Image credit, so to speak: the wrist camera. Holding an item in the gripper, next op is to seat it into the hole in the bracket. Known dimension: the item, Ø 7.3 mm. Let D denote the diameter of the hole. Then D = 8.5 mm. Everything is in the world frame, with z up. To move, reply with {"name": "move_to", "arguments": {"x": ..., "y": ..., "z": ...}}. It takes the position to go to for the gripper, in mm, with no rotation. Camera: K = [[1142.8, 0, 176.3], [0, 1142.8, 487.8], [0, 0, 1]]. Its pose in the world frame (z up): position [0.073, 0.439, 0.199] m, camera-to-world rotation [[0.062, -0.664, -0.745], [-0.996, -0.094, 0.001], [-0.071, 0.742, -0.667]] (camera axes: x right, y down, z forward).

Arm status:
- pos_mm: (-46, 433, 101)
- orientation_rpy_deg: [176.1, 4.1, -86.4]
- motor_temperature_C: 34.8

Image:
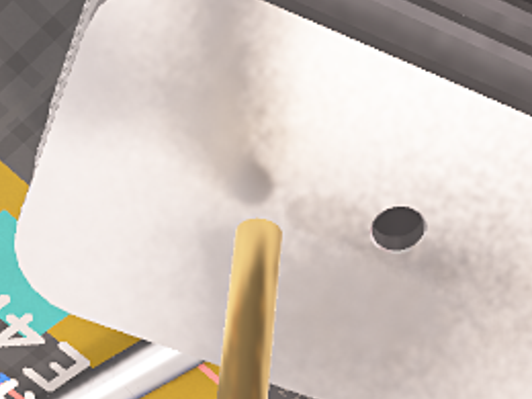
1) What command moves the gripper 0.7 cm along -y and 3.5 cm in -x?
{"name": "move_to", "arguments": {"x": -81, "y": 426, "z": 101}}
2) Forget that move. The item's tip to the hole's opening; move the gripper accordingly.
{"name": "move_to", "arguments": {"x": -48, "y": 410, "z": 93}}
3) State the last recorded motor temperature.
34.8 C
